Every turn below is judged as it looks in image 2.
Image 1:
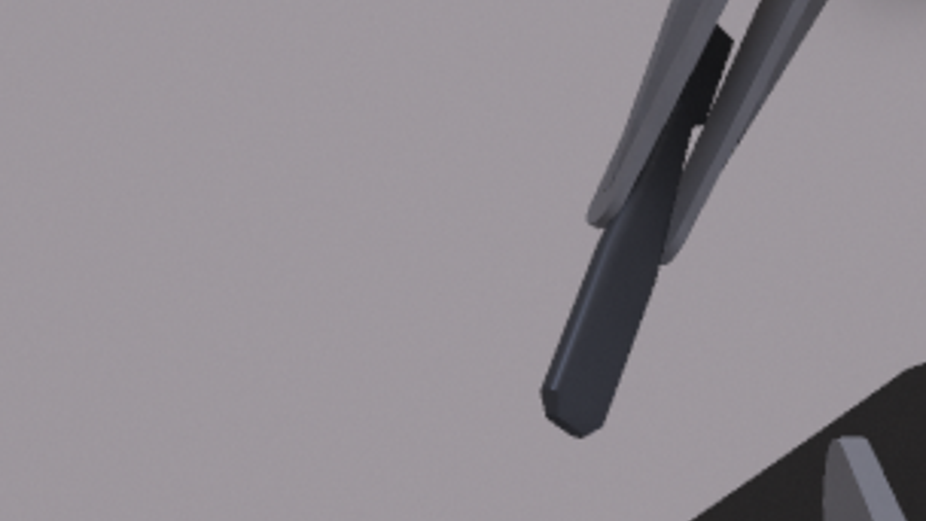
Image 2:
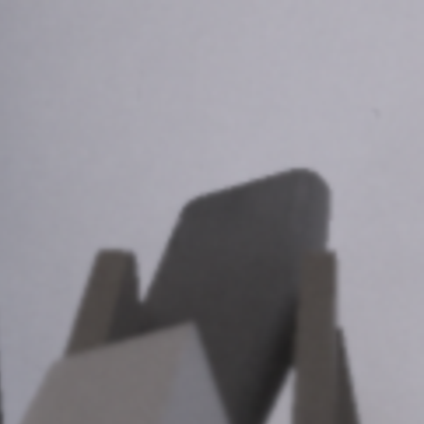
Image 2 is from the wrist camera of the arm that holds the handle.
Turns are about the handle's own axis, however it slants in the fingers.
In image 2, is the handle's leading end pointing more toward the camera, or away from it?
away

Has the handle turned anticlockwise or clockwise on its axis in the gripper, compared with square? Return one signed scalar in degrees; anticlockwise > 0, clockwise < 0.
17

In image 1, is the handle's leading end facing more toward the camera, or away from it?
toward
